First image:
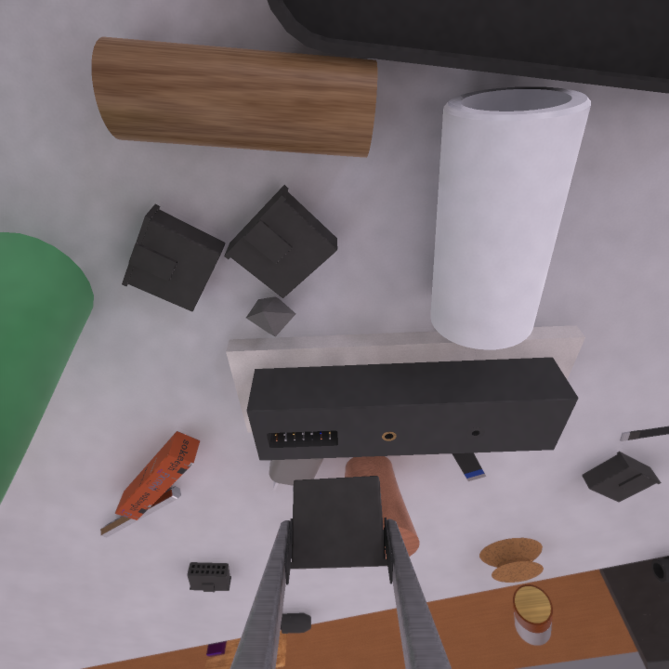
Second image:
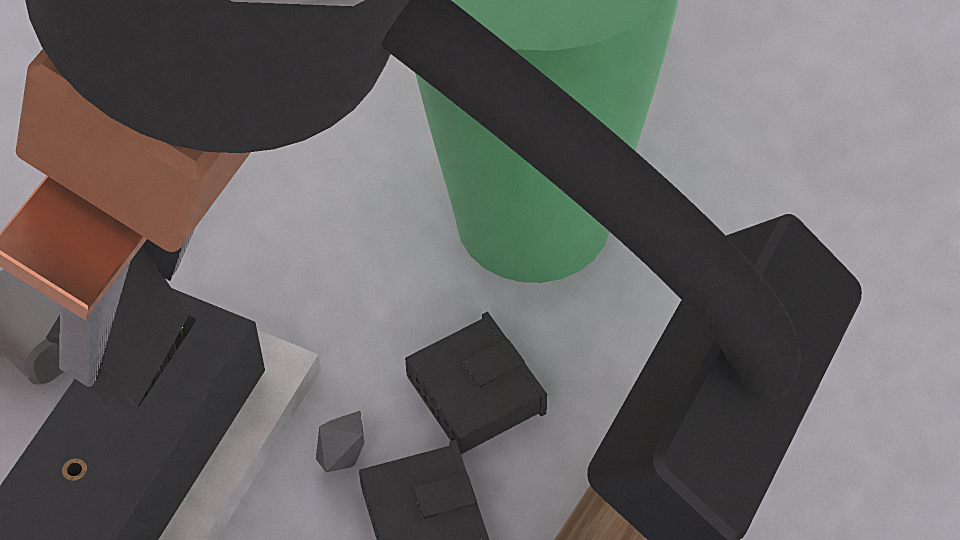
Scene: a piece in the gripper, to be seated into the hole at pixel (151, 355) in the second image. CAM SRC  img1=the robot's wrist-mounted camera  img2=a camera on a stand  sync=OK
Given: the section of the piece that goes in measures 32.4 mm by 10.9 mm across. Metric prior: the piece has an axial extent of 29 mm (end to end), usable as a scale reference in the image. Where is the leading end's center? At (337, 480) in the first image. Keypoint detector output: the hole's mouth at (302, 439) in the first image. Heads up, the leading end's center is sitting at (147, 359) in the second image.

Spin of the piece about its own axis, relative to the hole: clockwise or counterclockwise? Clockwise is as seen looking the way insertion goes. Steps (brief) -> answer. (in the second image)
Across its leading end, its midline runs from (120, 408) to (174, 312)
Matched to the hole, that would run from (115, 407) to (179, 312)
So it's rolled about 6° counterclockwise
=> Counterclockwise

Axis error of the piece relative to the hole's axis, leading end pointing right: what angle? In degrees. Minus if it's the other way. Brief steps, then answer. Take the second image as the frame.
Leading end at (147, 359)
10 mm back along its center line: (130, 335)
If it were straight, that would be at (141, 338)
The difference has a component of 10.0 px left
At about 3.94 px/mm, that's 10.0 / 3.94 = 2.5 mm
Its back end leans asin(2.5 / 10) = 14° that way, so its leading end points right
=> 14

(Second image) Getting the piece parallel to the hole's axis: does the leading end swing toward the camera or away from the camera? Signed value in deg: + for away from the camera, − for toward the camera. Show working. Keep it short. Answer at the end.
Leading end at (147, 359)
10 mm back along its center line: (130, 335)
If it were straight, that would be at (141, 338)
The difference has a component of 8.1 px away from the camera
At about 3.2 px/mm, that's 8.1 / 3.2 = 2.5 mm
Its back end leans asin(2.5 / 10) = 14° that way, so its leading end points toward the camera
=> 14

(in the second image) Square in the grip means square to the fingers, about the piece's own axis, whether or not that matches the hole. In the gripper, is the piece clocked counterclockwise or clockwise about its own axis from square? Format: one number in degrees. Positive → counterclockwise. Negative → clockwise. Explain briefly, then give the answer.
Across its leading end, its midline runs from (120, 408) to (174, 312)
Square in the fingers, that would run from (113, 407) to (180, 313)
So it's rolled about 7° counterclockwise
=> 7

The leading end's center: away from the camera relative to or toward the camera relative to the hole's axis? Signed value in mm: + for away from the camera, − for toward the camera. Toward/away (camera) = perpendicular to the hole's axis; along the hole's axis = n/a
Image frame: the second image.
-21.2

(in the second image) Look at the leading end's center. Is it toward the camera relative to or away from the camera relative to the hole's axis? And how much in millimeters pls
21.2 mm toward
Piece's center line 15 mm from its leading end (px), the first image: (338, 522)
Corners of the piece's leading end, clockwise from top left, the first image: (292, 480), (378, 475), (379, 481), (298, 485)
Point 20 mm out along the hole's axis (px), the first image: (300, 478)
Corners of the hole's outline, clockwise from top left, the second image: (163, 305), (197, 319), (137, 408), (103, 393)
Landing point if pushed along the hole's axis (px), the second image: (165, 418)
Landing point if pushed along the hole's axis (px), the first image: (335, 418)
